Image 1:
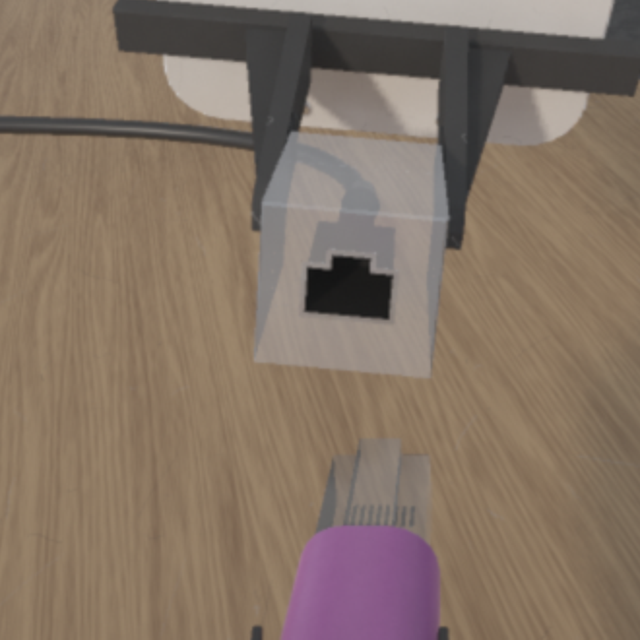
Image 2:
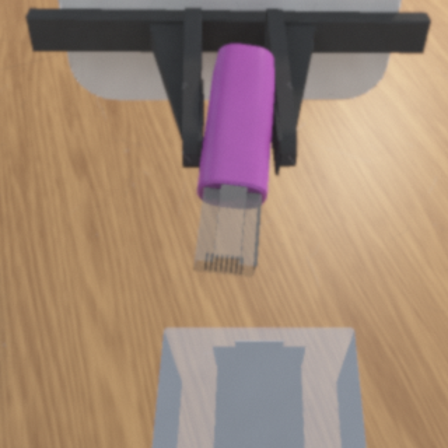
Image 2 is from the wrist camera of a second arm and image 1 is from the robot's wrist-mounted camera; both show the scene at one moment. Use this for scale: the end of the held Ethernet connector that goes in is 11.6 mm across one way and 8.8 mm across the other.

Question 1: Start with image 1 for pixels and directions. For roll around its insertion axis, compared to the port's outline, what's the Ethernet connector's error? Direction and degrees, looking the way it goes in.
Counterclockwise 8°

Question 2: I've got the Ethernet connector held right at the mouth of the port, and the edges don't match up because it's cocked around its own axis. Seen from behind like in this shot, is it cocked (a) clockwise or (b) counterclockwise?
b

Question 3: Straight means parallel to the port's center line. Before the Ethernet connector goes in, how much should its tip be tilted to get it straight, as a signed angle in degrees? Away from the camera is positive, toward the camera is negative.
-5°

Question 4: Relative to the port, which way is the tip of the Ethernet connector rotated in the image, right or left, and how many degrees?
Right, 4 degrees

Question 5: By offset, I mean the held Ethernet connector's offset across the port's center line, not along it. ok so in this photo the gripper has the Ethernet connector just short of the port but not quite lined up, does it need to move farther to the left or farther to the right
farther to the left

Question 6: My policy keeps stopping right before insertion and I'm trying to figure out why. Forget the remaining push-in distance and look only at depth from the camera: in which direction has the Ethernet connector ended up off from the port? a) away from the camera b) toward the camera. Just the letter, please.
a

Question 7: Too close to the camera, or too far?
Too far.

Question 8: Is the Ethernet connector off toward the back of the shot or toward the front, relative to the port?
Toward the back
